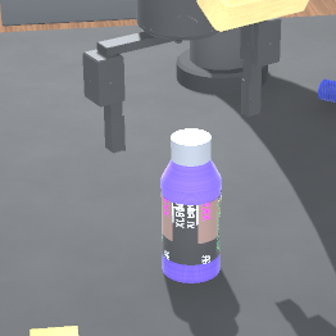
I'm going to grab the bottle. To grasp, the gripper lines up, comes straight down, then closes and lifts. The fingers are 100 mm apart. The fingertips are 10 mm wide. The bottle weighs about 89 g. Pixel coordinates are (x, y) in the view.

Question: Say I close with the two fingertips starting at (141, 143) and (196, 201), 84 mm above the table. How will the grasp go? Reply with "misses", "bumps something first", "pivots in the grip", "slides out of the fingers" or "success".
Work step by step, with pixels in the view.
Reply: Way in: clear.
The fingers overlap it by 22 mm from their tips.
They meet a corner or a slope.
That's too steep for friction to hold.
Answer: slides out of the fingers
